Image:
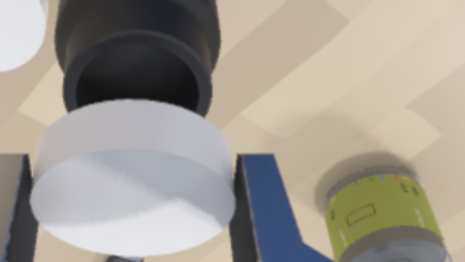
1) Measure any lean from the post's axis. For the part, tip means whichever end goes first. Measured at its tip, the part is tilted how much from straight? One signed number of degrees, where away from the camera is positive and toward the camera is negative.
-12.7°
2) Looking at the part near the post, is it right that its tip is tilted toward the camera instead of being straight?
Yes
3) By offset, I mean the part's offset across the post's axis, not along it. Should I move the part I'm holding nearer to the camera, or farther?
I should move it nearer.
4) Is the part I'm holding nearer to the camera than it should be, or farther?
It's farther than it should be.
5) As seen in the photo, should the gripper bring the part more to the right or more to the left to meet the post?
It should bring it more to the right.
